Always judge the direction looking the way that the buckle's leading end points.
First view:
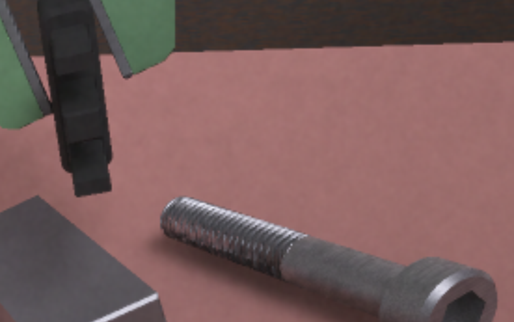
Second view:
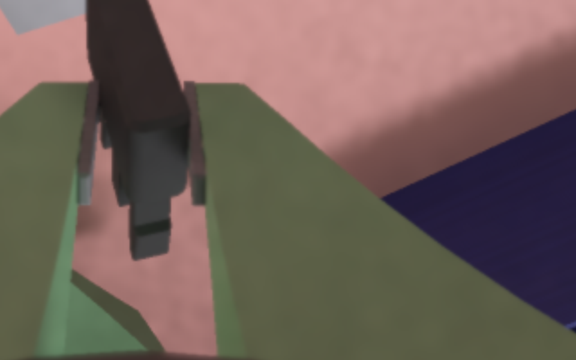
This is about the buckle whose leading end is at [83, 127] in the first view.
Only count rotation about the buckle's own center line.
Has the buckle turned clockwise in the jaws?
no

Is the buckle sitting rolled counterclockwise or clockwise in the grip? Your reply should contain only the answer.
counterclockwise
